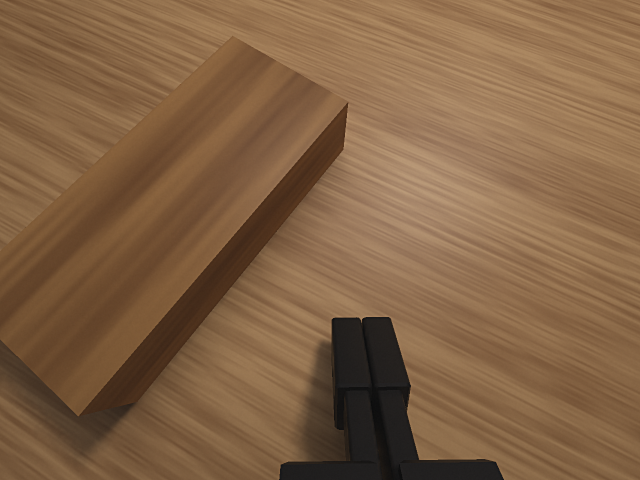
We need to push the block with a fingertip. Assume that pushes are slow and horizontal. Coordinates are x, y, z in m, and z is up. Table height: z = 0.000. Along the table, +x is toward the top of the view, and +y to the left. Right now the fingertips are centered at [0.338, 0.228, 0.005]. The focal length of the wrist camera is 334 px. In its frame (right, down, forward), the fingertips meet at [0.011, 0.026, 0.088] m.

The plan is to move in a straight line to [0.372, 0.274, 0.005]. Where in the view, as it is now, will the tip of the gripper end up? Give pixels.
[200, 218]

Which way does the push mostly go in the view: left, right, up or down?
left

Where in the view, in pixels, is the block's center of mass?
[188, 207]

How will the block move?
It slides along with almost no turn.
